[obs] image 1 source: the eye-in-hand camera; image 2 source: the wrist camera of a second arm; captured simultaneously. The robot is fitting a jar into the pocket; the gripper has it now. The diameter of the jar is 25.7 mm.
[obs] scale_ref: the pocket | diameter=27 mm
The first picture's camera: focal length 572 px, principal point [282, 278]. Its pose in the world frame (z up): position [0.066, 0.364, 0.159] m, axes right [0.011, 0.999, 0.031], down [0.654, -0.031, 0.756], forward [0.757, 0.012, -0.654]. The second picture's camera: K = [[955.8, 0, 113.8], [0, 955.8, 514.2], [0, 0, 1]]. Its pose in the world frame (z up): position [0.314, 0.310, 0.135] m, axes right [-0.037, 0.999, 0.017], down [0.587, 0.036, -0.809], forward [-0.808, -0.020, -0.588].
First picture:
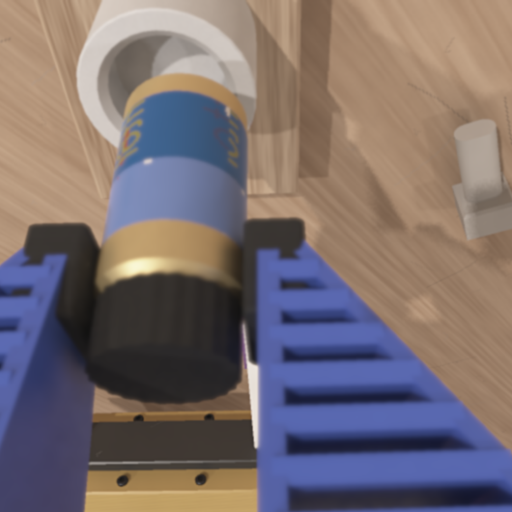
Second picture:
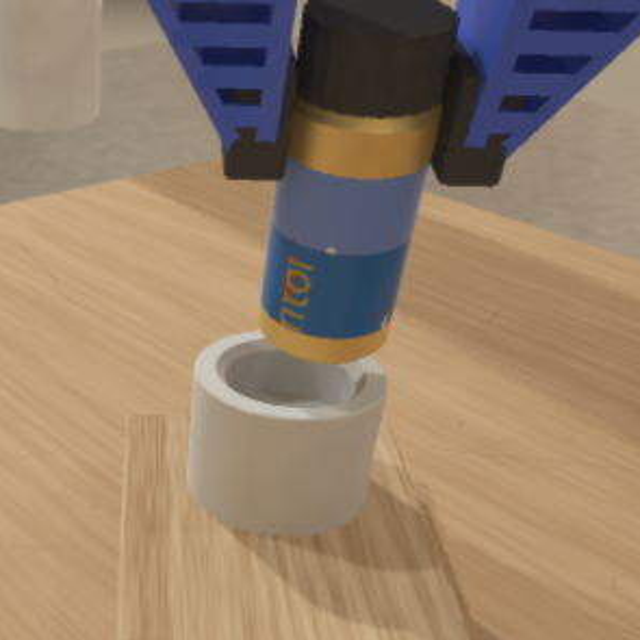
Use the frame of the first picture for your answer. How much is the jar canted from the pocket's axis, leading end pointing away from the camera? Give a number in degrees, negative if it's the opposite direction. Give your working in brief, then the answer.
If it were straight, the jar would be seen about 34° from end-on
It's seen about 42° from end-on
Its tail end leans 42 - 34 = 8° away from the camera, so its leading end points towards the camera
Final answer: -8
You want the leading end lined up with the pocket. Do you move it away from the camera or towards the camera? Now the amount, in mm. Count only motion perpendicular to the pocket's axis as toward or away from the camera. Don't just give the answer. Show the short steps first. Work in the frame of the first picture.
The first picture: leading end at [187, 117], pocket at [168, 97]
The second picture: leading end at [320, 333], pocket at [290, 370]
Let g be the gap along the axis, d the offset away from the first picture's camera, and s the offset to the right in the first picture
s ≈ 4.8 mm
In the first picture it looks 2.9 mm out along the axis: 0.54 g + 0.84 d - 0.03 s = 2.9
In the second picture it looks 8.1 mm out along the axis: 0.89 g - 0.45 d - 0.05 s = 8.1
Solving: g = 8.5 mm, d = -1.8 mm
Final answer: away, 1.8 mm
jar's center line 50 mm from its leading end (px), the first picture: [169, 323]
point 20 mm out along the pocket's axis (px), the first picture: [158, 152]
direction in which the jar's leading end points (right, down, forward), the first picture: [-0.03, -0.84, 0.54]
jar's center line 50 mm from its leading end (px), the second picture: [368, 75]
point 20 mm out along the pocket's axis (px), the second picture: [303, 278]
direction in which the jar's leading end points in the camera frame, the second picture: [-0.01, 0.72, 0.70]
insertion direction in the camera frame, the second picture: [-0.02, 0.81, 0.59]
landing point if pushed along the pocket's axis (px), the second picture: [314, 370]
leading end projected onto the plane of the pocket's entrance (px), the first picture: [190, 95]
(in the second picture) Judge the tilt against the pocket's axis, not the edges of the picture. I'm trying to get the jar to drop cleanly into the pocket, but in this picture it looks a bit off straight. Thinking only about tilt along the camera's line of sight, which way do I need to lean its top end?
Away from the camera
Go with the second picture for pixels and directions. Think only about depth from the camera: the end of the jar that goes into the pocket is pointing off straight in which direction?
Away from the camera
